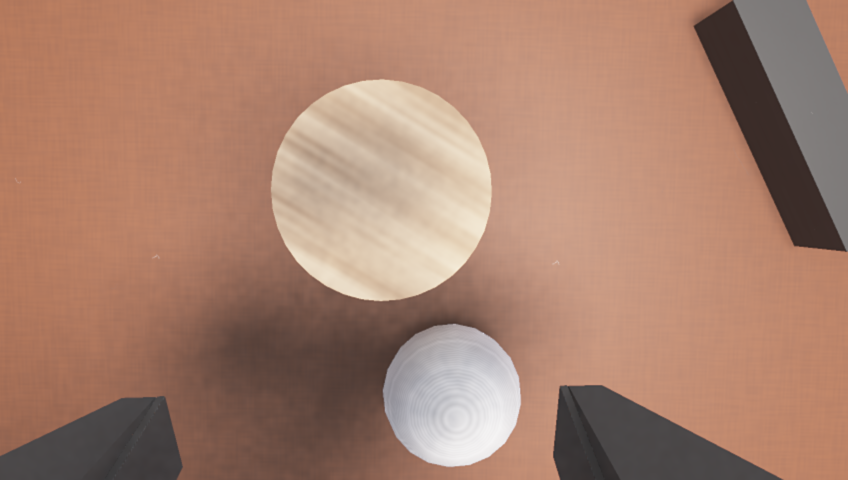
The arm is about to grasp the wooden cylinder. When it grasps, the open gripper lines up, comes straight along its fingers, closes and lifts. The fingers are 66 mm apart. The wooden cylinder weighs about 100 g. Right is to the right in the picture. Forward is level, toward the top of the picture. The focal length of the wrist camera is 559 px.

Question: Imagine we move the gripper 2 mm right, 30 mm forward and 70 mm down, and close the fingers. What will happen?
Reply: It's held firmly, and lifts cleanly.

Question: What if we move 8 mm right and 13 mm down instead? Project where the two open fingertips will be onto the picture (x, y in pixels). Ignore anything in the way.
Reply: (245, 404) and (580, 395)
